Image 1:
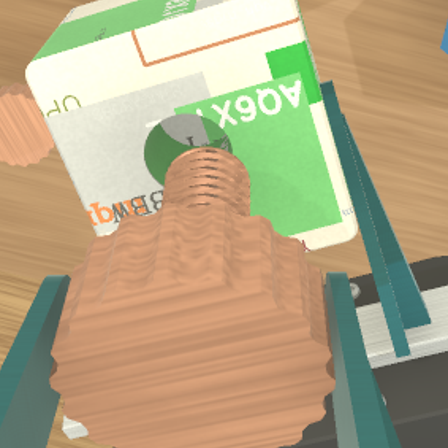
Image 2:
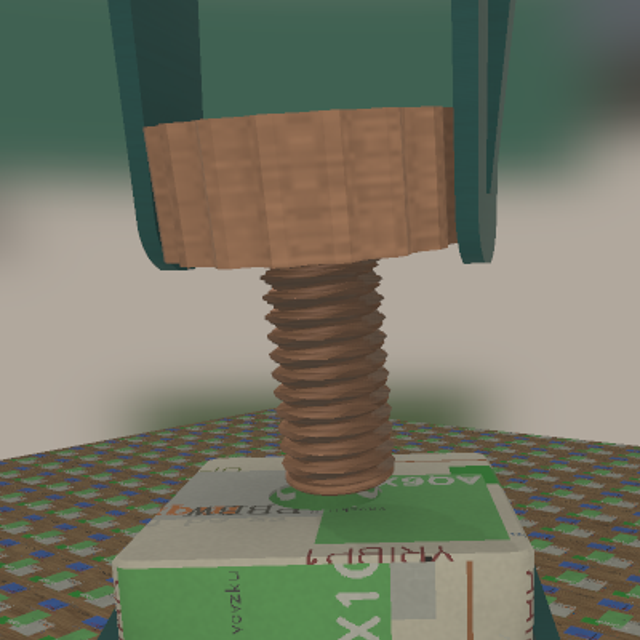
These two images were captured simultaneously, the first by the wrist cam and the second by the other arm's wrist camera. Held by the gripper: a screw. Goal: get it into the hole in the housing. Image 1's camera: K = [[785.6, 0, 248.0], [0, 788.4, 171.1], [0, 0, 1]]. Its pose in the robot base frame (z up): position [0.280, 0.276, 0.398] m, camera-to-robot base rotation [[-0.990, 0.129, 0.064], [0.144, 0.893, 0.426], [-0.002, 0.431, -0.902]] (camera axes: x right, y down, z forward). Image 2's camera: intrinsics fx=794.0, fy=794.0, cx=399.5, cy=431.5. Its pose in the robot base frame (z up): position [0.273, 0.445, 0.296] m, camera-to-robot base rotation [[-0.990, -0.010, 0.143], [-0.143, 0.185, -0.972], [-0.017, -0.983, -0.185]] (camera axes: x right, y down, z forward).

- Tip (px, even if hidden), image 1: [207, 180]
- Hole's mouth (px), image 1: [188, 155]
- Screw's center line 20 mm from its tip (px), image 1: [202, 252]
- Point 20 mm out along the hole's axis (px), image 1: [179, 207]
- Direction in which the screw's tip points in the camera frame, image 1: [0.00, -0.57, 0.82]
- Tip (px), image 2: [340, 474]
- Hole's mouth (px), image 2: [325, 493]
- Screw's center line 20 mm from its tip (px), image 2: [327, 335]
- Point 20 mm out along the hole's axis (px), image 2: [319, 357]
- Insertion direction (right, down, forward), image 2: [0.02, 0.98, 0.20]
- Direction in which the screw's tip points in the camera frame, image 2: [0.06, 0.94, 0.34]
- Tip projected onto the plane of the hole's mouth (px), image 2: [341, 501]
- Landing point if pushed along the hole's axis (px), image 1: [208, 171]
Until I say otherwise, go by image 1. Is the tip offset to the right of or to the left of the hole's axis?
Right
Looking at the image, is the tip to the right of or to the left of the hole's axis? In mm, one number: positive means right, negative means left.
+4.2
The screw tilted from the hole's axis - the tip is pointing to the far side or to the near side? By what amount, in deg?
8° to the near side
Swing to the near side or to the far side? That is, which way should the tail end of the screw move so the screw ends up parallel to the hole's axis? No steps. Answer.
Near side
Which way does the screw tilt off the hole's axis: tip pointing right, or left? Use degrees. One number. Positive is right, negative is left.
-1
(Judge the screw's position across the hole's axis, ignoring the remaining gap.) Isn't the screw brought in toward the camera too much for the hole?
No
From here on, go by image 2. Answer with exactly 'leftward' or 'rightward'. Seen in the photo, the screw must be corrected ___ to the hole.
leftward
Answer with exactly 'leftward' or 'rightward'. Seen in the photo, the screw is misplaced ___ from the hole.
rightward
